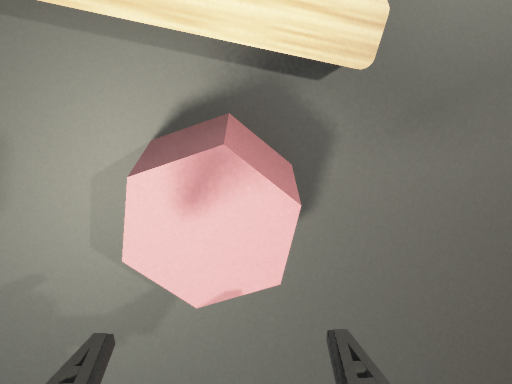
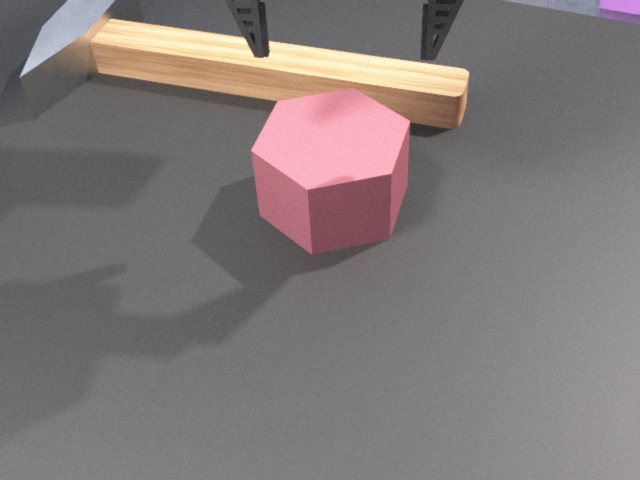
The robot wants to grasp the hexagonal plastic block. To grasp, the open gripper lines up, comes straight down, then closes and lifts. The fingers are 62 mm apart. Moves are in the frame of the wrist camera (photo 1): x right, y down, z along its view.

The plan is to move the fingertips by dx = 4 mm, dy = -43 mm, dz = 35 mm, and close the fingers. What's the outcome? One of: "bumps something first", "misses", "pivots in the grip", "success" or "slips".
bumps something first

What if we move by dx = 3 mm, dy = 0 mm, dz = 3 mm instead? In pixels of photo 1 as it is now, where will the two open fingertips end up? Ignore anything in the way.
(129, 334) and (335, 330)
